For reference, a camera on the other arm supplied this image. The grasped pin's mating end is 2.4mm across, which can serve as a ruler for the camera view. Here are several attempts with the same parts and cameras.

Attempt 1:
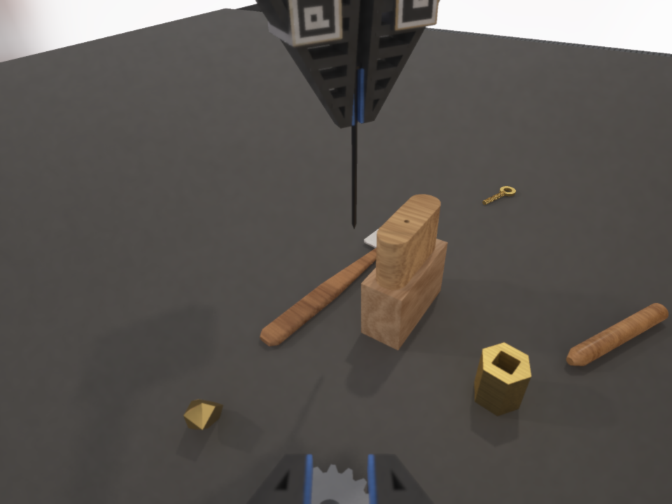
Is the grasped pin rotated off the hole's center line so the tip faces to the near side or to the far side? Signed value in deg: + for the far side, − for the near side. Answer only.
5.8
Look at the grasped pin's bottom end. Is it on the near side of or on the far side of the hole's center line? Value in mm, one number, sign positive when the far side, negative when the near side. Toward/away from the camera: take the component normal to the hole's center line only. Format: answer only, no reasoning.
-7.8
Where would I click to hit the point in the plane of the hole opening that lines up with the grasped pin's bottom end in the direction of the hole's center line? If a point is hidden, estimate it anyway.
(354,229)
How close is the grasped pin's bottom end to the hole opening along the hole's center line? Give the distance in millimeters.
0.2 mm

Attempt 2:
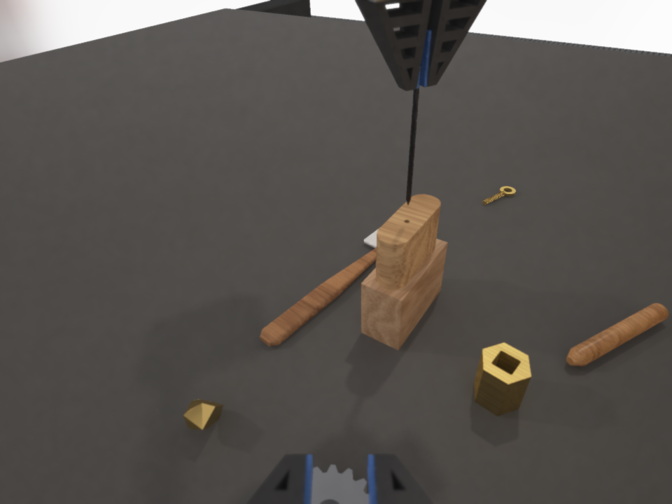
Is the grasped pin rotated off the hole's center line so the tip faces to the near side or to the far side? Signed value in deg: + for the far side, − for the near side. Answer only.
0.0
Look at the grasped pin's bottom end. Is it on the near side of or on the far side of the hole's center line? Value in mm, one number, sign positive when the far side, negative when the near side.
0.0
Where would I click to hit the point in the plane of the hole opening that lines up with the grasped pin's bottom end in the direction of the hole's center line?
(406,221)
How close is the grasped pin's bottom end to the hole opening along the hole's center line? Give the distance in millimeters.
9.3 mm
